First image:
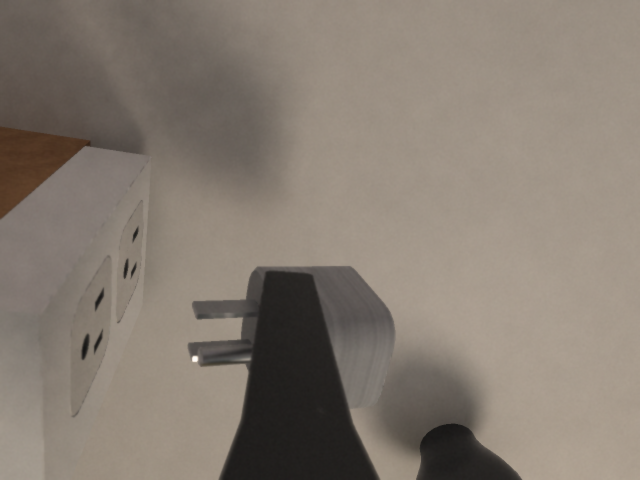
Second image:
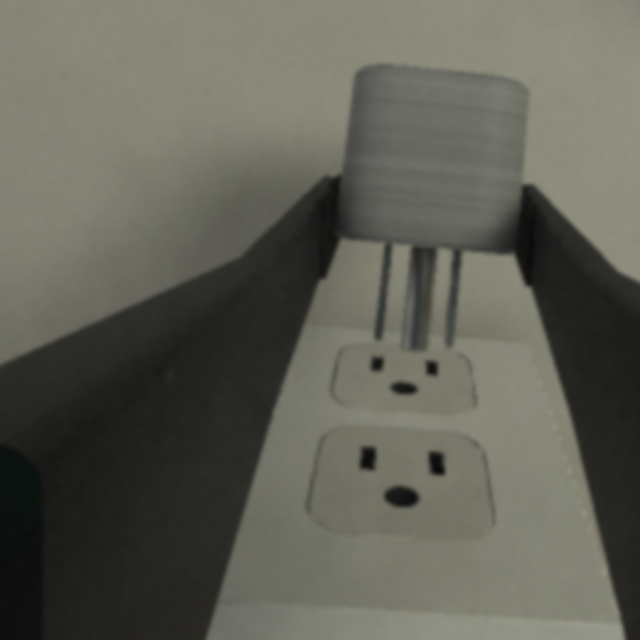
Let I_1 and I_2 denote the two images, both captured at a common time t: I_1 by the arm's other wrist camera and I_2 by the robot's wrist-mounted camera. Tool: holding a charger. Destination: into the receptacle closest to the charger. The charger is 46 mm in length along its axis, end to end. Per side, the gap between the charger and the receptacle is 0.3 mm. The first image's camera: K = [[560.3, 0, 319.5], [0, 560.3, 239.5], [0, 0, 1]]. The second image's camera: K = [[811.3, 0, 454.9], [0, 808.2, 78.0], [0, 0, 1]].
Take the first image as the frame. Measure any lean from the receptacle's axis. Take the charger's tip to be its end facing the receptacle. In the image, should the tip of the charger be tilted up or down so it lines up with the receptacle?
up
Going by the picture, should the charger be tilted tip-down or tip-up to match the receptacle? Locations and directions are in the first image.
tip-up
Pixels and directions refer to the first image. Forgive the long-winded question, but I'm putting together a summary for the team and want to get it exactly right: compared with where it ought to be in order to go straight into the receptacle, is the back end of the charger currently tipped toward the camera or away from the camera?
Away
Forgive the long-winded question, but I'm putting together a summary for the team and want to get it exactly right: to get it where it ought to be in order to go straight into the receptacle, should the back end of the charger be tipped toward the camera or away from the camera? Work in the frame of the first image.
Toward
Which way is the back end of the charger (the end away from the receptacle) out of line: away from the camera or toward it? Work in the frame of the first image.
Away from the camera
